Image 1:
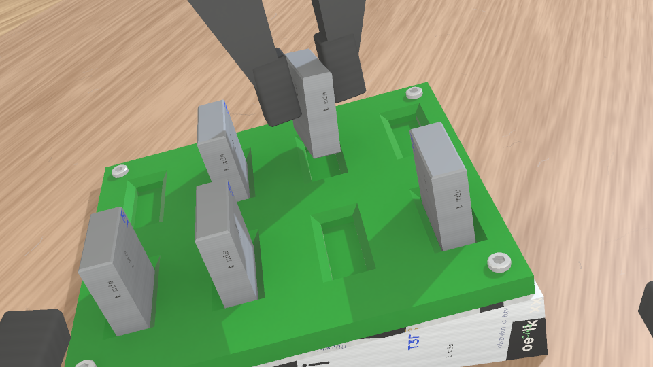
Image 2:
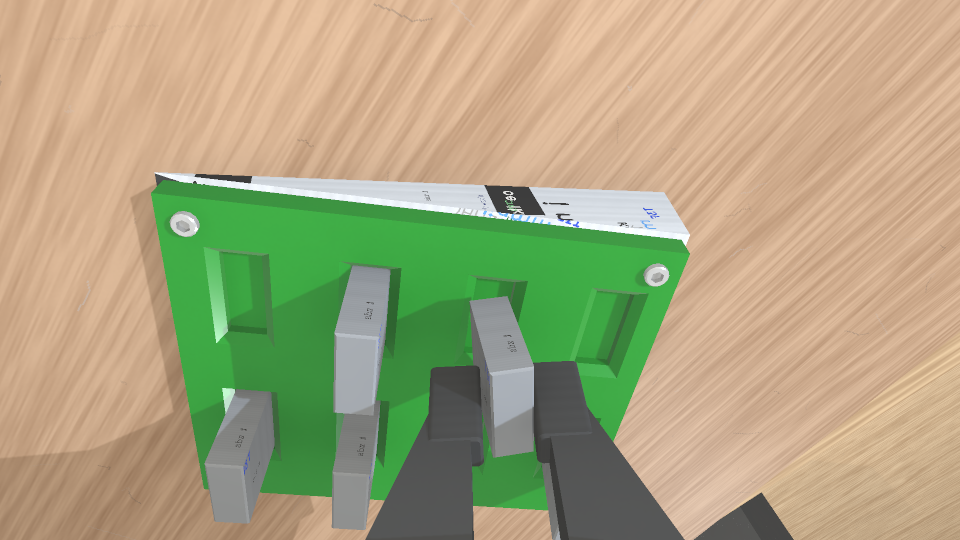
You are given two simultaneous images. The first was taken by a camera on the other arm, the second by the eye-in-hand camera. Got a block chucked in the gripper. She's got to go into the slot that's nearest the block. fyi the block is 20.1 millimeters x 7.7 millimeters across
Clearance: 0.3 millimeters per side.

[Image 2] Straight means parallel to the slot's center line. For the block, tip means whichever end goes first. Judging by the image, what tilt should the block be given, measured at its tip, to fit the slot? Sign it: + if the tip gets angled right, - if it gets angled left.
8°

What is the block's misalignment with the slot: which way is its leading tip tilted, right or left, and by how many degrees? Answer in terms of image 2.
Left, 8 degrees

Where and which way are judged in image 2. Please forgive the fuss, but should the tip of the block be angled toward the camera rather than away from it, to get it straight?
Yes

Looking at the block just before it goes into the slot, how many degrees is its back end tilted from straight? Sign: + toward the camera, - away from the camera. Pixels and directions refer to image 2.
+4°

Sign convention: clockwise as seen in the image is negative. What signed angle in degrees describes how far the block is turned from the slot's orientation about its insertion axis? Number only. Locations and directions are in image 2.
10

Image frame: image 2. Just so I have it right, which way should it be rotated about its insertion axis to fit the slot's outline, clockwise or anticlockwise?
Clockwise

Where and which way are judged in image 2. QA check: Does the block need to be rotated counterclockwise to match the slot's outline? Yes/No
No
